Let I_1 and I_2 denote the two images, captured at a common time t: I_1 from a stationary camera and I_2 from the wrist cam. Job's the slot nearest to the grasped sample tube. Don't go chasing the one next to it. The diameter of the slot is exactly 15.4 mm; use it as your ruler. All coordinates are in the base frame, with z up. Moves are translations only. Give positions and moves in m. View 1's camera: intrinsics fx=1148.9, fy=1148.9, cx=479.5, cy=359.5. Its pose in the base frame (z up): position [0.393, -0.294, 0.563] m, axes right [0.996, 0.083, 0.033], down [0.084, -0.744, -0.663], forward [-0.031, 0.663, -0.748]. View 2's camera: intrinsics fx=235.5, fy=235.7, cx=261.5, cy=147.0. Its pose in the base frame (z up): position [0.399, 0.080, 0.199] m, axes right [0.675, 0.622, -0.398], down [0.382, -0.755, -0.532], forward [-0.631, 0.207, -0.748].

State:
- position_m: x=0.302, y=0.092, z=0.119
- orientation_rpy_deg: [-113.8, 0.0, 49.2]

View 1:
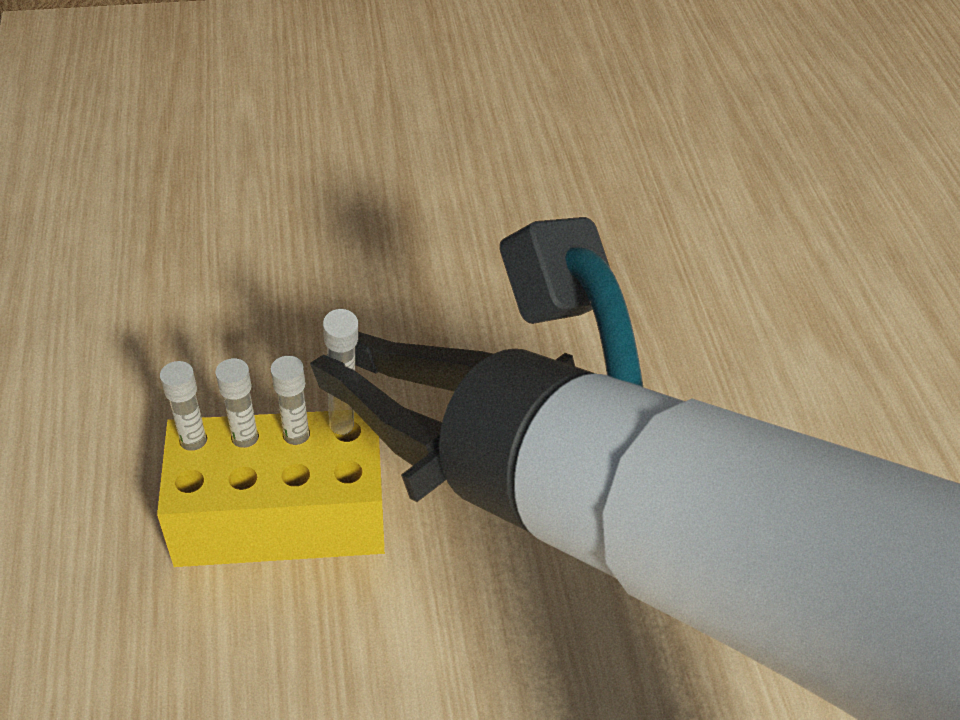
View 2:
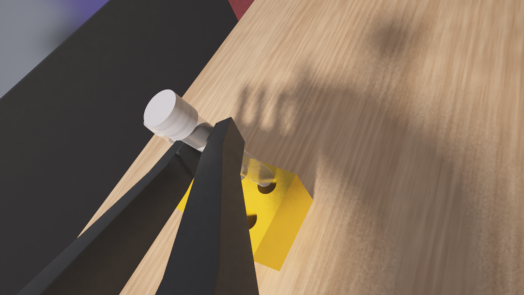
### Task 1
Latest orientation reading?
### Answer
[-113.8, 0.0, 49.2]

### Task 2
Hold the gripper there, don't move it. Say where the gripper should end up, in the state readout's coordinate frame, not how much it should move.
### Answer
x=0.302, y=0.092, z=0.119

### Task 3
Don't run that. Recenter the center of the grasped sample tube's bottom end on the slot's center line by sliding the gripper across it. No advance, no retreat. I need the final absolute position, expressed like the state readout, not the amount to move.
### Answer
x=0.306, y=0.089, z=0.119
